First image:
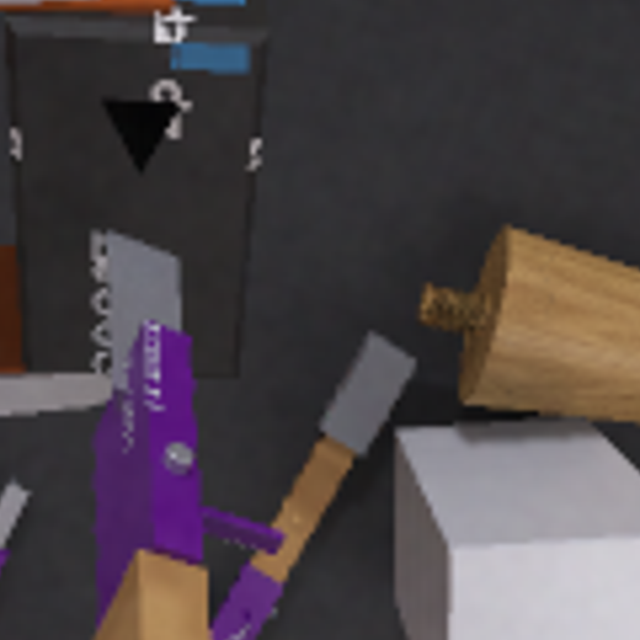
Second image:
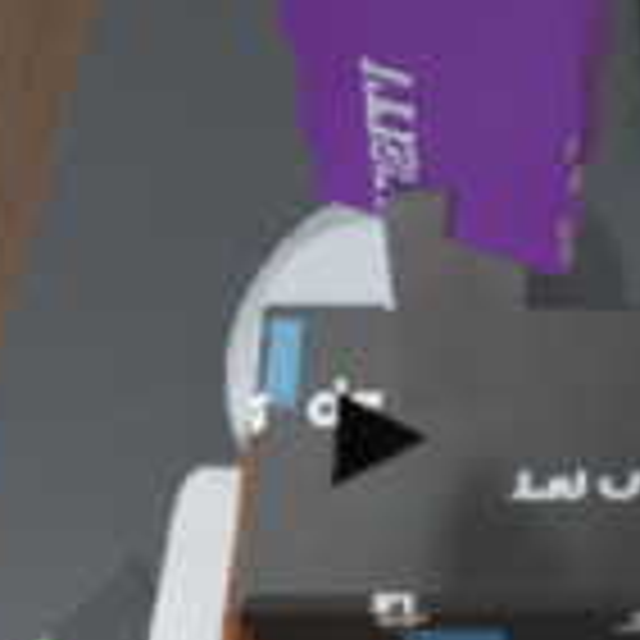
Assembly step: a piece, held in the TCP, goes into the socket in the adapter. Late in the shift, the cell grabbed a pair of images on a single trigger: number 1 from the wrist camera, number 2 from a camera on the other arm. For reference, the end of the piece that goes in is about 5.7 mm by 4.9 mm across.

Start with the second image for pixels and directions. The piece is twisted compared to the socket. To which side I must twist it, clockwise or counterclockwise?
Counterclockwise

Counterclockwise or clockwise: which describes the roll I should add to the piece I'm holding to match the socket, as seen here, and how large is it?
Counterclockwise, 20°.

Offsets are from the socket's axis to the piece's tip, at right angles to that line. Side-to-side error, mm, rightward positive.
5.2 mm

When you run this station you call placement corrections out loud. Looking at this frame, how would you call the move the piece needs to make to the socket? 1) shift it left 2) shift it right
1

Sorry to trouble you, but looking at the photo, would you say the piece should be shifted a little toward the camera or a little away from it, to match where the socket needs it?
away

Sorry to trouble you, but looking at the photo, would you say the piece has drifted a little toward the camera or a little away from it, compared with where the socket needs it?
toward

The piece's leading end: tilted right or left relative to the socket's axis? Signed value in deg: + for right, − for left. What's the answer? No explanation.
-1
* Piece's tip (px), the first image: [134, 262]
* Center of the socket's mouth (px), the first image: [141, 126]
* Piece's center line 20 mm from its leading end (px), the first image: [142, 442]
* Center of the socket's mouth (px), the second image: [366, 438]
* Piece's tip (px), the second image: [456, 376]
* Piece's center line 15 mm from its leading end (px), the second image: [451, 193]
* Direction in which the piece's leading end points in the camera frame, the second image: [-0.04, 0.41, 0.91]
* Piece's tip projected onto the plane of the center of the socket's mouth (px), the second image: [460, 447]
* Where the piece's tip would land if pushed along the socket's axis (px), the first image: [132, 196]

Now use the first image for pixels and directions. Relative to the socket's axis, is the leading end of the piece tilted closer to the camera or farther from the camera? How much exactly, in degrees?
1° closer

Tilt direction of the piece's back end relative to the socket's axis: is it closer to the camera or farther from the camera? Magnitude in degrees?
1° farther
